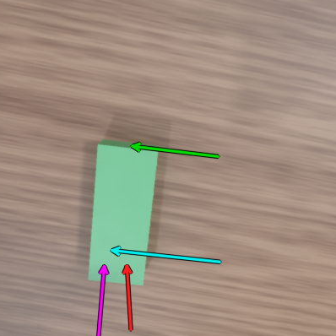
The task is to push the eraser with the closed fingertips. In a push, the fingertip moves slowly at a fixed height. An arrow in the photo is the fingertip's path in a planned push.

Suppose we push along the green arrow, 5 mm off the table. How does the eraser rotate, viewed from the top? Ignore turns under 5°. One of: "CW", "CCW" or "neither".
CCW
